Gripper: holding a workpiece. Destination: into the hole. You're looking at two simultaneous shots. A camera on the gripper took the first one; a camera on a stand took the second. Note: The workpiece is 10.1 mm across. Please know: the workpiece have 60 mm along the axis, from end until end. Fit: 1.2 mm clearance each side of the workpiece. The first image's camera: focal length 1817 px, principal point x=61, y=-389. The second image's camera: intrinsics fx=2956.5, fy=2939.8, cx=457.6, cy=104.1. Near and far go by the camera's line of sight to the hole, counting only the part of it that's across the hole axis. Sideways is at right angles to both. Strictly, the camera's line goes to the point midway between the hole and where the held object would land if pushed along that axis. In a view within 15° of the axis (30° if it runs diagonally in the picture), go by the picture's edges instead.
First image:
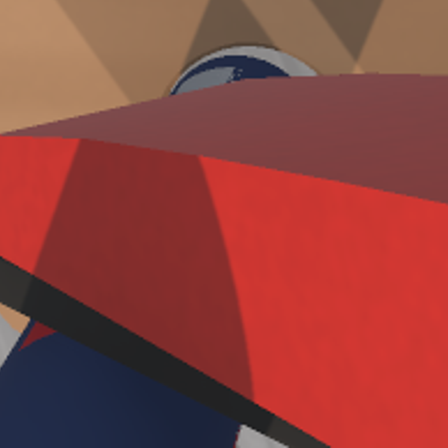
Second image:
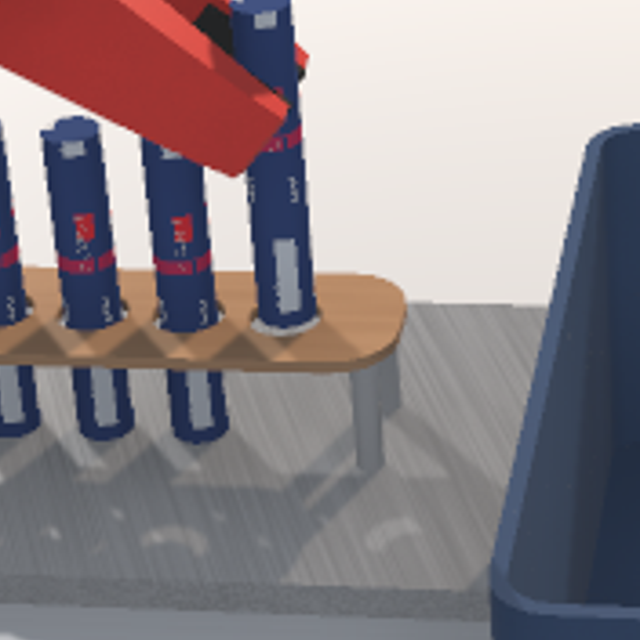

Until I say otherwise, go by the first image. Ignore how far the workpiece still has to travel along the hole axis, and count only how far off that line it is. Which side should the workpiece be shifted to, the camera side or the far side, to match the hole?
The far side, 1 mm.

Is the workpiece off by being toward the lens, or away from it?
Toward the lens, 1 mm.

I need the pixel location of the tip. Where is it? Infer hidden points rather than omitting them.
x=240, y=133

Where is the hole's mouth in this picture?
x=252, y=144

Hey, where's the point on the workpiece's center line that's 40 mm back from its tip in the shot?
x=124, y=395

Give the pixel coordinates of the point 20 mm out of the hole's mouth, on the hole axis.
x=210, y=249

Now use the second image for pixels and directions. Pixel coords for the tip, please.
x=287, y=313

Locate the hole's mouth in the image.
x=285, y=316

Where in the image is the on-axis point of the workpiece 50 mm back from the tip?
x=265, y=53

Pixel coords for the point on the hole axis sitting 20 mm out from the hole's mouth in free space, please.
x=276, y=215

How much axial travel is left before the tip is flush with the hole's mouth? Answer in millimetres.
1 mm

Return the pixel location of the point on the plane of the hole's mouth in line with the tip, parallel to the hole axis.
x=288, y=318

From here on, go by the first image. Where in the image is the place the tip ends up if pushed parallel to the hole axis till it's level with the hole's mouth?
x=242, y=129
